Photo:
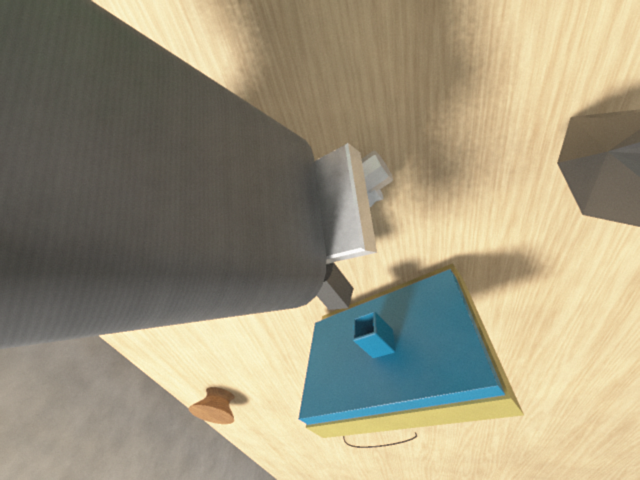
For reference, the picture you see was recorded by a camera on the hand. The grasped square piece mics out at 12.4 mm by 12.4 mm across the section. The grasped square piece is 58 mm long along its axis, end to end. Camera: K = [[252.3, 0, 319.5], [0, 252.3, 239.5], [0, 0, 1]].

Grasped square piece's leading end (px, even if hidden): [341, 299]
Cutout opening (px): [363, 325]
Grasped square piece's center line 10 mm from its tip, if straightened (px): [330, 288]
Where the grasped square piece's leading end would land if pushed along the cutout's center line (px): [367, 324]

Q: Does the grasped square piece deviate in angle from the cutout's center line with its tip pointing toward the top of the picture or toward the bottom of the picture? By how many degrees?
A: Down, 5 deg

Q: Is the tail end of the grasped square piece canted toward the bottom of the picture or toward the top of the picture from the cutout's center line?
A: Up

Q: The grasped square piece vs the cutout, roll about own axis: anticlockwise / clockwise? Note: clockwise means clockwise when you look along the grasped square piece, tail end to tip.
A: Clockwise

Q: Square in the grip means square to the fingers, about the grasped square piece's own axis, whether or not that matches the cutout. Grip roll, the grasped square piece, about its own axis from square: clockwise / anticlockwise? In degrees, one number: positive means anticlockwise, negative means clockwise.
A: 0
